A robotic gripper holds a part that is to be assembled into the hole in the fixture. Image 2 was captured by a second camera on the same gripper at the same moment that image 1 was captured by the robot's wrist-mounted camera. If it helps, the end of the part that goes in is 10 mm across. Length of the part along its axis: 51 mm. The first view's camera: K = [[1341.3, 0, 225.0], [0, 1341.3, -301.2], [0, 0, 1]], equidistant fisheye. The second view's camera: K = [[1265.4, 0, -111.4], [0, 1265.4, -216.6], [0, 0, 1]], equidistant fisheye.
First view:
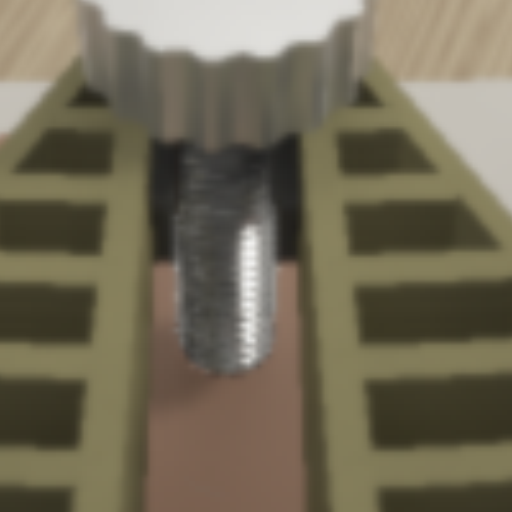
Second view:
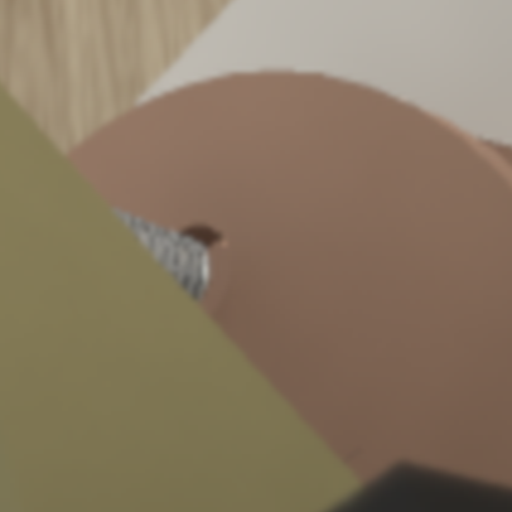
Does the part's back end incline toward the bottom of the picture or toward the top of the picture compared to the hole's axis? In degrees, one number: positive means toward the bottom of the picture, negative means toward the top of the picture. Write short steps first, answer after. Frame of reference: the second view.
Tip at x=180, y=285
10 mm back along its center line: x=103, y=256
If it were straight, that would be at x=111, y=269
The difference has a component of 11.1 px toward the top of the picture
At about 10.13 px/mm, that's 11.1 / 10.13 = 1.1 mm
Its back end leans asin(1.1 / 10) = 6° that way, so its tip points toward the bottom of the picture
=> -6

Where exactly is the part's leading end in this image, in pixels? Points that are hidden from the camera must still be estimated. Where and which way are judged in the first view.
x=226, y=339

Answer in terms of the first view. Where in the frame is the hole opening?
x=224, y=332

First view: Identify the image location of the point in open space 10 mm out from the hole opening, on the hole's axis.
x=228, y=292

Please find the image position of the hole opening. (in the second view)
x=191, y=275

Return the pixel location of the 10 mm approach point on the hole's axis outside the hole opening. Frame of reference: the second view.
x=123, y=259

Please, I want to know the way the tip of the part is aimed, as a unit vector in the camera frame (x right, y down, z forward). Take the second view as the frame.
[0.85, 0.46, 0.24]

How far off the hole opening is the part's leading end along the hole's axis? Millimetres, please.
2.7 mm

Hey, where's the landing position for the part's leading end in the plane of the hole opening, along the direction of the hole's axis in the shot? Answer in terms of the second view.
x=197, y=289

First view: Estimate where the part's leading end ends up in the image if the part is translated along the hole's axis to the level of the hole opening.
x=225, y=348
